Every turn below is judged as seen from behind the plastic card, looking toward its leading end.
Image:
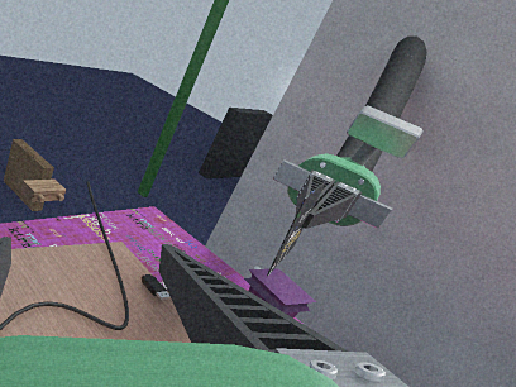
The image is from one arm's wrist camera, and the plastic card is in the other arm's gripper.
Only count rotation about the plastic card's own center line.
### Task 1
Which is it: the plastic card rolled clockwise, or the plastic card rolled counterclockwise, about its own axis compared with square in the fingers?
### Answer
Clockwise
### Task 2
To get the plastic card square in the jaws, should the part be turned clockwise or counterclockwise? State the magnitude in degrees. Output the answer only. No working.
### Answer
4.8° counterclockwise
